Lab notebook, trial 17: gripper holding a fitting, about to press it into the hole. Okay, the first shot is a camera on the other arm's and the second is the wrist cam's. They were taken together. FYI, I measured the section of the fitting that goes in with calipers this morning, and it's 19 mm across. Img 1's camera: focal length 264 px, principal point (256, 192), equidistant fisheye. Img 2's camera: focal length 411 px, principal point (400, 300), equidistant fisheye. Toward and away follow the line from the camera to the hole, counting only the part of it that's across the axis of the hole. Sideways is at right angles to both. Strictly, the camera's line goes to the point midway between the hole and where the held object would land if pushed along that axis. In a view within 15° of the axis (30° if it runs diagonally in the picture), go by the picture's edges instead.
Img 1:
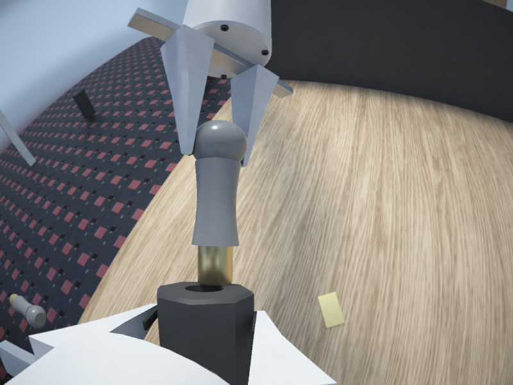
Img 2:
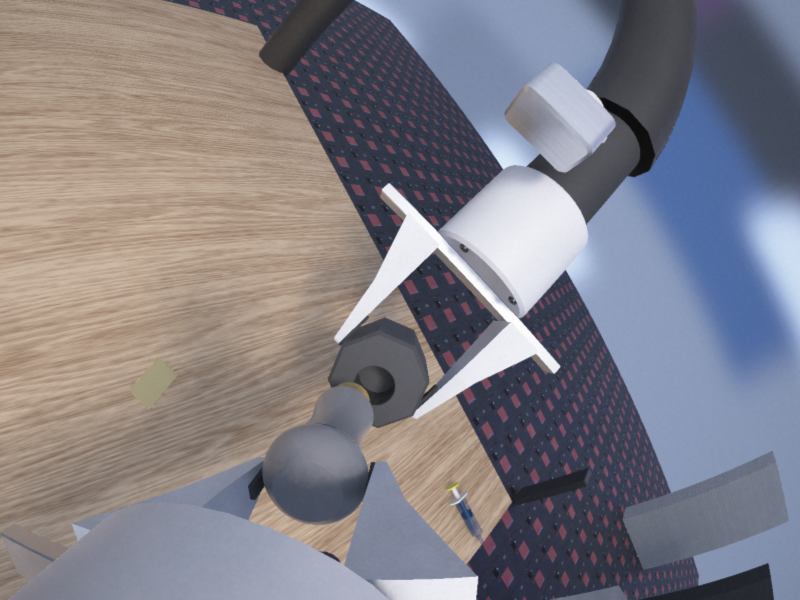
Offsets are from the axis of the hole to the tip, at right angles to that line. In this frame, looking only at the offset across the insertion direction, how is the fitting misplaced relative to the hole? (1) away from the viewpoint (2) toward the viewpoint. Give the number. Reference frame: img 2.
1
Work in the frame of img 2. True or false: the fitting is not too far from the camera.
False
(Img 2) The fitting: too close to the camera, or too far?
Too far
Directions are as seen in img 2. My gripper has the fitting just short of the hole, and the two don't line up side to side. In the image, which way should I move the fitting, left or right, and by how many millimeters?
Right, 8 mm
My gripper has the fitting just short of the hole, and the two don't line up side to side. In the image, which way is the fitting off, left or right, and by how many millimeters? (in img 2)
Left, 8 mm
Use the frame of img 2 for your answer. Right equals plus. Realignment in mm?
8 mm
